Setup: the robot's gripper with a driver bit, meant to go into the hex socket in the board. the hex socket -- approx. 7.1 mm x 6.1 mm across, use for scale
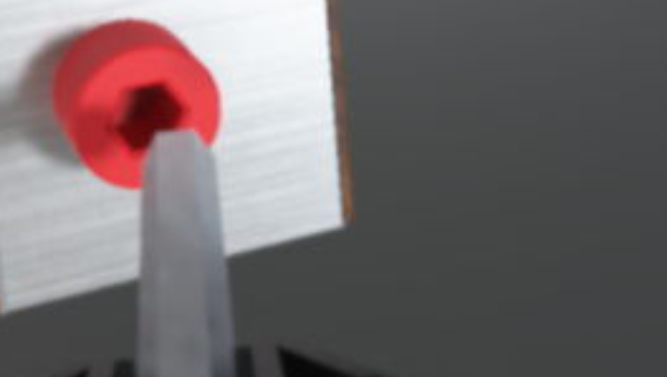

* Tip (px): (178, 158)
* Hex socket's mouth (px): (148, 119)
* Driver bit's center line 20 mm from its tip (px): (183, 275)
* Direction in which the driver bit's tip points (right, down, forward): [-0.08, -0.33, 0.94]
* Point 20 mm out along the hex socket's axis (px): (217, 206)
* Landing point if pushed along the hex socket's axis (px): (147, 119)
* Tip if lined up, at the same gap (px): (179, 159)

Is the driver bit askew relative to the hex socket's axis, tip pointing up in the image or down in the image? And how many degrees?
Up, 1.6°

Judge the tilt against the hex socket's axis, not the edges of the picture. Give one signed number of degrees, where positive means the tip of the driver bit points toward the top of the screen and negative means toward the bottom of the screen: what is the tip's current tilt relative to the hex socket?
1.6

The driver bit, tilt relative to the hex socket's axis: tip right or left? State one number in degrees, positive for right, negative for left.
15.6

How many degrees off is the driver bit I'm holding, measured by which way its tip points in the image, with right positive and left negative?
15.6°
